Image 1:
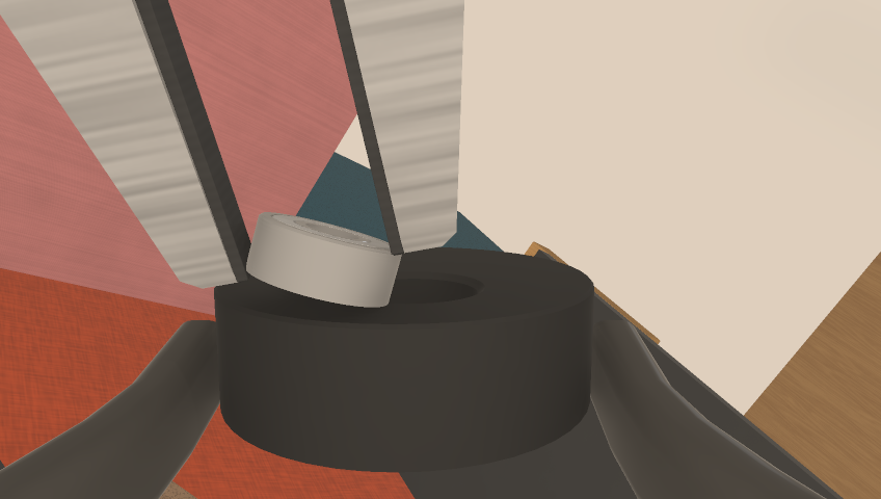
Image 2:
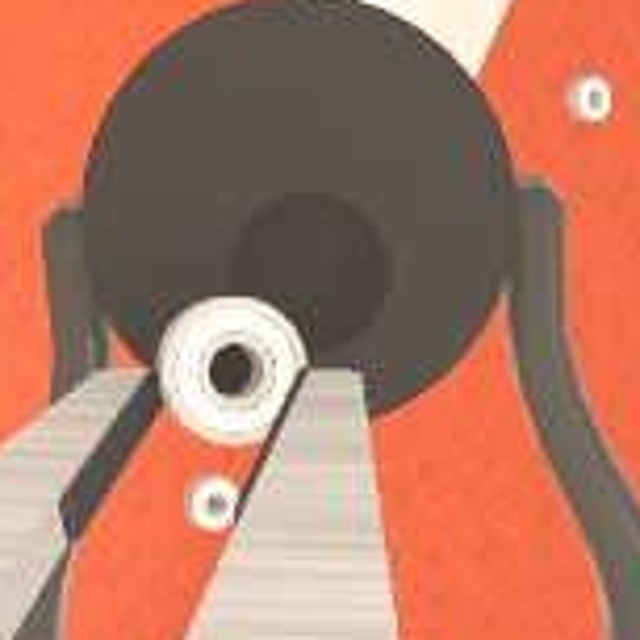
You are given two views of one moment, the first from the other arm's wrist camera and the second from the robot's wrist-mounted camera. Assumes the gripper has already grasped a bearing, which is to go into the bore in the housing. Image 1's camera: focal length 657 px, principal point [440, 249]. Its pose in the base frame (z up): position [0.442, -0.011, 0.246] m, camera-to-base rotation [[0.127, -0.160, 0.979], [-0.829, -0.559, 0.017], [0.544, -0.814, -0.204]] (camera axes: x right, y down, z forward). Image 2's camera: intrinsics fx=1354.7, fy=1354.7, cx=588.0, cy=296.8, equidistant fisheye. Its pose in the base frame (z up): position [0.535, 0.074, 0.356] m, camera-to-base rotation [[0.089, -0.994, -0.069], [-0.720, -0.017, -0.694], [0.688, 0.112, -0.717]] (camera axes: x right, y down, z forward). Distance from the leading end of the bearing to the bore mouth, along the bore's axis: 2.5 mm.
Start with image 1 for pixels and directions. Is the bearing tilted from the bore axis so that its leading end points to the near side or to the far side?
near side

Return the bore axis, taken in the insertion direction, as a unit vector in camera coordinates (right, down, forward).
[0.00, 0.99, 0.16]

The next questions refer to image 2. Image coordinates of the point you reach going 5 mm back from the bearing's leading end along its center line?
[234, 370]

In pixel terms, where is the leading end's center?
[226, 368]

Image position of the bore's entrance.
[308, 273]

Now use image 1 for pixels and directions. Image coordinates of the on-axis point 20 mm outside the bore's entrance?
[410, 128]

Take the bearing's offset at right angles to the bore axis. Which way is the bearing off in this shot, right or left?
It's off to the left.

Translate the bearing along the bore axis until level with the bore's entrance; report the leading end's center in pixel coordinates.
[319, 305]

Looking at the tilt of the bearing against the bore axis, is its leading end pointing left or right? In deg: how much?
16° left

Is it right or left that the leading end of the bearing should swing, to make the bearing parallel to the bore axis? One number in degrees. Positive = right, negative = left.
+16

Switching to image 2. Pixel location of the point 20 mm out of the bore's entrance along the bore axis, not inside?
[304, 286]

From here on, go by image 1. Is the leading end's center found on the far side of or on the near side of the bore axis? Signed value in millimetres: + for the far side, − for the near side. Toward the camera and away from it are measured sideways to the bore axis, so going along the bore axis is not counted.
-9.0

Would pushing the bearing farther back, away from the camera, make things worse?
No

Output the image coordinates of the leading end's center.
[318, 284]

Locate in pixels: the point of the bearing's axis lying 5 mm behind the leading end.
[329, 241]

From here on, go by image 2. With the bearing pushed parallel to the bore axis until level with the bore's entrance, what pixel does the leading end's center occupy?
[227, 365]

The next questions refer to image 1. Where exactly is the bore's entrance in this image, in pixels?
[411, 285]

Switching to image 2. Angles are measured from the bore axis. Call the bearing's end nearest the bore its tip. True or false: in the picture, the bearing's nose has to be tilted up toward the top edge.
True

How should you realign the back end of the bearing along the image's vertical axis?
Tilt it down
